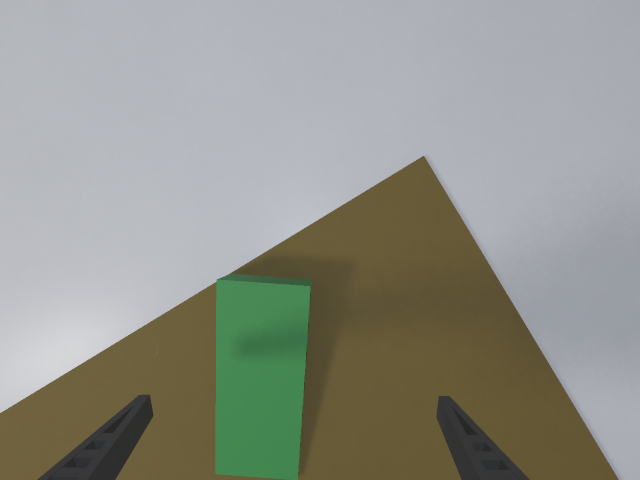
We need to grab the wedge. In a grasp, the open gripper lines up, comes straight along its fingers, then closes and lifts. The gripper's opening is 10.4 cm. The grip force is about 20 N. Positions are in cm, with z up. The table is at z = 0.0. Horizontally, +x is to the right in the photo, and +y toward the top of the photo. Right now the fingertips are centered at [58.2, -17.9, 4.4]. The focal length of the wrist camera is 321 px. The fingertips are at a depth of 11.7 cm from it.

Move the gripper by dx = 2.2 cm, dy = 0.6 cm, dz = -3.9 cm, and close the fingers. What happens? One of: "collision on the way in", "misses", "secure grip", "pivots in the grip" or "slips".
collision on the way in
